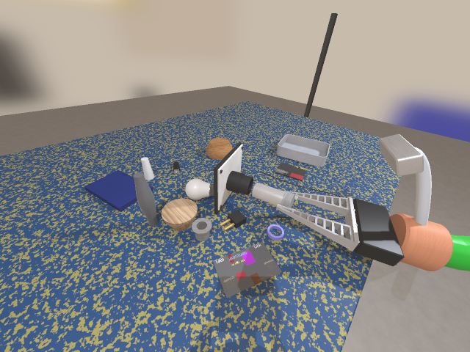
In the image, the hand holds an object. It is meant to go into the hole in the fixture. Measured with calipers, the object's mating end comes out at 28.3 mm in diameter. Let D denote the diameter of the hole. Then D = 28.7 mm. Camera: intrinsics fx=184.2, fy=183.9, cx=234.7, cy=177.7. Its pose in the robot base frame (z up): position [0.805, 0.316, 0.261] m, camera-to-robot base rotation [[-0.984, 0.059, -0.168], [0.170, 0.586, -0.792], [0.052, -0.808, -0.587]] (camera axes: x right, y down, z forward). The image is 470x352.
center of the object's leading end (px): (254,189)
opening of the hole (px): (250,186)
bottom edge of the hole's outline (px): (248,193)
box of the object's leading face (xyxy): [251, 183, 257, 195]
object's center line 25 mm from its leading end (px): (266,193)
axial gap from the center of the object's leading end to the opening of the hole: 8 mm
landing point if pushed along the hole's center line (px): (250,188)
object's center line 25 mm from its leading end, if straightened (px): (267,193)
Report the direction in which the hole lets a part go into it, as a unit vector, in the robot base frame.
[0.84, -0.54, 0.00]
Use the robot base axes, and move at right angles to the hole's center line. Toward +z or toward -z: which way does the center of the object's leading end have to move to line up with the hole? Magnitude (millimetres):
Hard to tell from this view: probably between 5 mm +z and 15 mm +z. I'd look again from closer, or from another side.
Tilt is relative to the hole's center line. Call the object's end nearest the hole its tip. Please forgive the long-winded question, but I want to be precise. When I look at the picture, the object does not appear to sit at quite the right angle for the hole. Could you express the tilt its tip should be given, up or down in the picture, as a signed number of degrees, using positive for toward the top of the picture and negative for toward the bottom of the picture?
-4°
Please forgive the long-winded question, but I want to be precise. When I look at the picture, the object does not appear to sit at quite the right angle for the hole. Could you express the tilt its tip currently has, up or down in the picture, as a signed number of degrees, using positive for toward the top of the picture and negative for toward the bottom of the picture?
+4°
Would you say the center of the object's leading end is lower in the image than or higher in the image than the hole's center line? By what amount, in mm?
3 mm lower
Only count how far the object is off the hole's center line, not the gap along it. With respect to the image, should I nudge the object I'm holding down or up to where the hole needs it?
up
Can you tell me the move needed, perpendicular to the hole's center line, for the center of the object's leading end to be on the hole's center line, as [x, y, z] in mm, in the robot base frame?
[2.0, 3.1, 6.8]
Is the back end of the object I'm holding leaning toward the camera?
Yes.
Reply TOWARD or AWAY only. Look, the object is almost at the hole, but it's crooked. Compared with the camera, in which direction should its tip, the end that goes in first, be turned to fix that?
TOWARD
